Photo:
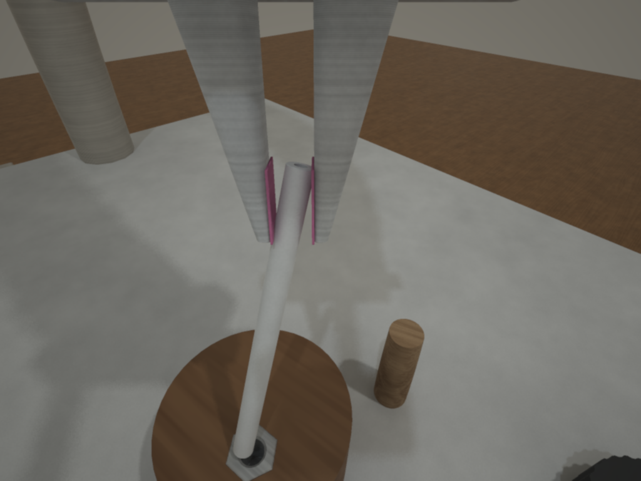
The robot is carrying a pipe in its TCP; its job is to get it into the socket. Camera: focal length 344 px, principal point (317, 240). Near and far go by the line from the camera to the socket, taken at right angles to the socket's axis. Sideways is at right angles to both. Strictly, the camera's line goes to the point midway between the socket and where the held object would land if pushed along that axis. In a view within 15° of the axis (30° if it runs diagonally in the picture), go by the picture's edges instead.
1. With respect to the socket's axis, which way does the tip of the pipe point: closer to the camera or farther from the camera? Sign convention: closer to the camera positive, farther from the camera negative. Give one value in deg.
8
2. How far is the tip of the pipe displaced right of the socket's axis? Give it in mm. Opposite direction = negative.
-3
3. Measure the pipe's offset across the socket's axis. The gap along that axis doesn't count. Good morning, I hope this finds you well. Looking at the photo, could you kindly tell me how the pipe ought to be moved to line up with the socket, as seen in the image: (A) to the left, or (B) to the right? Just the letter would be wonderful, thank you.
B
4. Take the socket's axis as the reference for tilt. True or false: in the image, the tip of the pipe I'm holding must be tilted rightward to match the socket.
True
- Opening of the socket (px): (251, 451)
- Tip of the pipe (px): (243, 448)
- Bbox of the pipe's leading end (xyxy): [233, 439, 253, 458]
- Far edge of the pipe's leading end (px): (239, 439)
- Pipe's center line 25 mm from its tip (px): (251, 406)
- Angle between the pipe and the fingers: 14°
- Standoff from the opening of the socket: 3 mm
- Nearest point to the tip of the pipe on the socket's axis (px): (251, 448)
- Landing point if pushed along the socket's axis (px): (244, 451)
